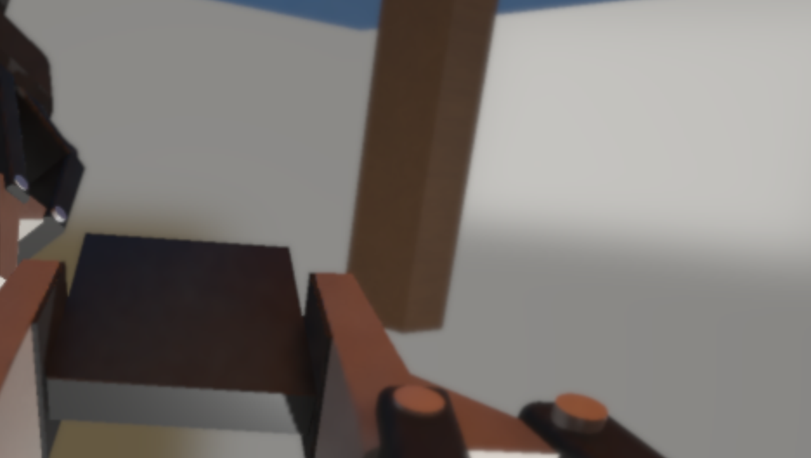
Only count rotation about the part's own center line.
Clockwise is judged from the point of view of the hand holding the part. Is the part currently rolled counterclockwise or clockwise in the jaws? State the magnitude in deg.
2° clockwise
